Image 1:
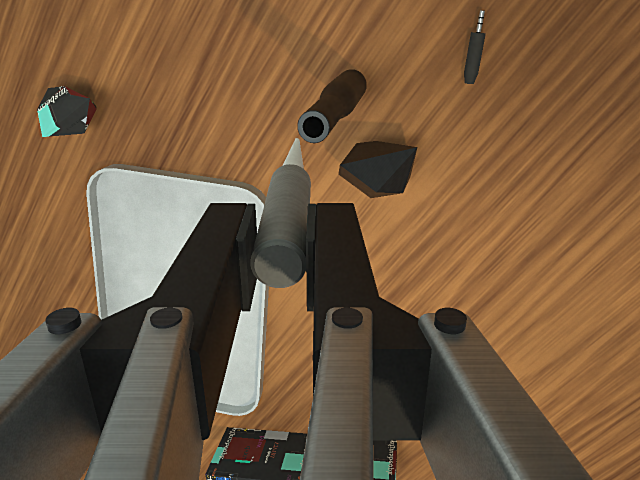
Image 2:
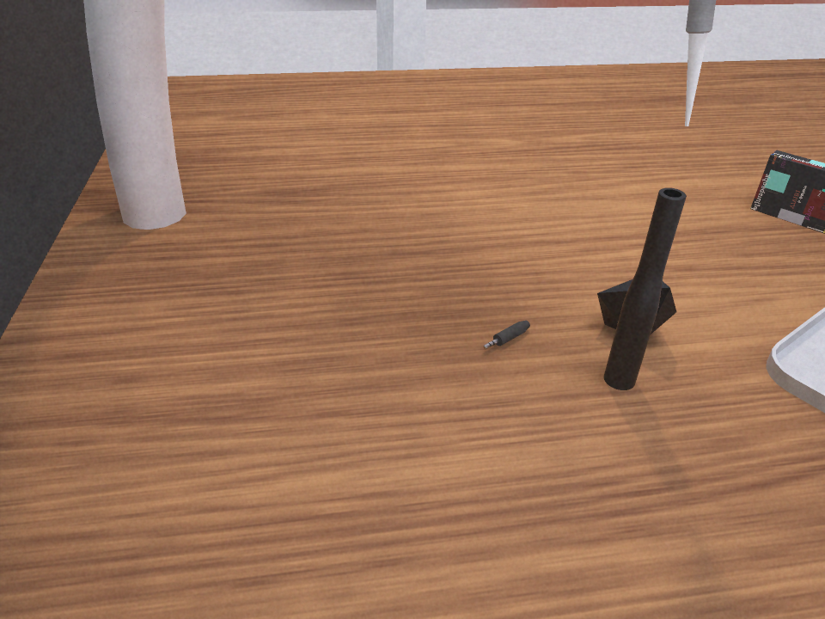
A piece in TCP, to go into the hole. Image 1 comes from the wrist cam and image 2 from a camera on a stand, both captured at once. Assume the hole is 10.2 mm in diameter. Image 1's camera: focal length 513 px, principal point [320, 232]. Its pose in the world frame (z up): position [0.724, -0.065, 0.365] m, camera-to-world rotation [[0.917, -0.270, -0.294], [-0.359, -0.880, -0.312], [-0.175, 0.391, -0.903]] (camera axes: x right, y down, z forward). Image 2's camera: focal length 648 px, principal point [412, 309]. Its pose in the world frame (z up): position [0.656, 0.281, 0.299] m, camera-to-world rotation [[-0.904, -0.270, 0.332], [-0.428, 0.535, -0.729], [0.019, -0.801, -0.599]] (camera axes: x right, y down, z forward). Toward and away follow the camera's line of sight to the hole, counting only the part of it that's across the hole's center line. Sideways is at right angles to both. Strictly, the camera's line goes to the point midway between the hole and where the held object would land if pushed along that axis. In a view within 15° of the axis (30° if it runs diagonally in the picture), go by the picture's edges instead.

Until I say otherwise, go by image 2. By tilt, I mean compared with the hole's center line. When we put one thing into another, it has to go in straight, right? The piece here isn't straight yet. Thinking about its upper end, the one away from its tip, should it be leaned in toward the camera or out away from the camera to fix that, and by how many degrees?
In toward the camera, 6 degrees.

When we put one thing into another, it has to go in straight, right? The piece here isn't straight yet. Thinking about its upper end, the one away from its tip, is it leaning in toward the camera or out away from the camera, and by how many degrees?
Out away from the camera, 6 degrees.

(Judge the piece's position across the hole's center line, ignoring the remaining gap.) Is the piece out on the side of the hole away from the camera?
No

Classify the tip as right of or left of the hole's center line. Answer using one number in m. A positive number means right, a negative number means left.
-0.0026

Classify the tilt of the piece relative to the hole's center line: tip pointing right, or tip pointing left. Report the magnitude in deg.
8 deg right

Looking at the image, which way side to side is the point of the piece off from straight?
Right

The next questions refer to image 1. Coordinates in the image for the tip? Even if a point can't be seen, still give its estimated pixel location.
[297, 140]

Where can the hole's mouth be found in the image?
[313, 127]

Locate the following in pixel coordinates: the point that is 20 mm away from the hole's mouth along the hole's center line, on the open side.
[304, 136]

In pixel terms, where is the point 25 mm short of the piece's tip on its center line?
[294, 160]

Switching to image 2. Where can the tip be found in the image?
[686, 125]

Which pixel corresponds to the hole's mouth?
[672, 193]

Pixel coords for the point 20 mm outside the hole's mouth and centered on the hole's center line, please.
[681, 161]

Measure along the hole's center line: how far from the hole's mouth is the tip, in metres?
0.0410 m

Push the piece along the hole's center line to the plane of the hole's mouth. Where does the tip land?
[667, 194]

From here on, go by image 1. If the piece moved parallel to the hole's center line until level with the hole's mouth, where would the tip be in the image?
[316, 120]

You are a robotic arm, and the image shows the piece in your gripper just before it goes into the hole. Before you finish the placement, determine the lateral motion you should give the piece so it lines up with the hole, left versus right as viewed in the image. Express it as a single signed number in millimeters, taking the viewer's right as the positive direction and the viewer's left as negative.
-1.5 mm
